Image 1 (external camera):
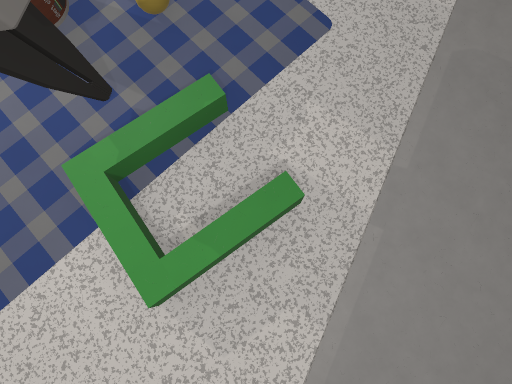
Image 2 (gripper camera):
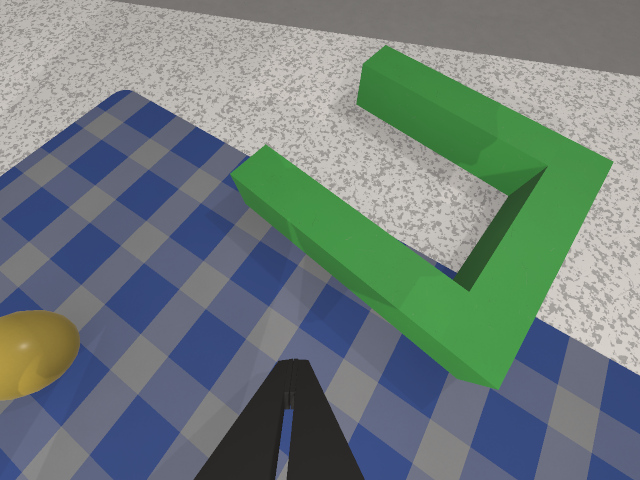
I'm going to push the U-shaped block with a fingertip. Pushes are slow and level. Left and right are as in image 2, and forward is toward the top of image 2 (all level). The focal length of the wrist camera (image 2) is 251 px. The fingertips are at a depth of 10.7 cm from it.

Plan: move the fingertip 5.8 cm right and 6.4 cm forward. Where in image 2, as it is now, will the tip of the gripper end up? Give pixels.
(409, 228)

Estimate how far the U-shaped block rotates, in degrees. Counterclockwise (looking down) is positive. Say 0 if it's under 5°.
0
